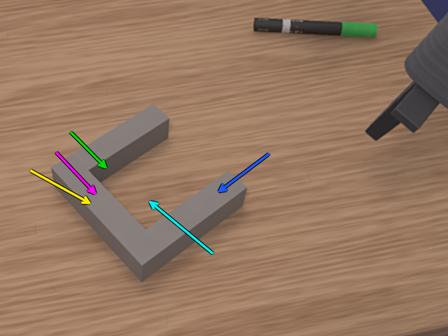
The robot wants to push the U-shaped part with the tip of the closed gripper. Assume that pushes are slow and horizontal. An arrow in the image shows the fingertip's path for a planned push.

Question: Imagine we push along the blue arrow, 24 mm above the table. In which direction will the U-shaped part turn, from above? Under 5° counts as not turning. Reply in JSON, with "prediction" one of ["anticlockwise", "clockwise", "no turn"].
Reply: {"prediction": "clockwise"}
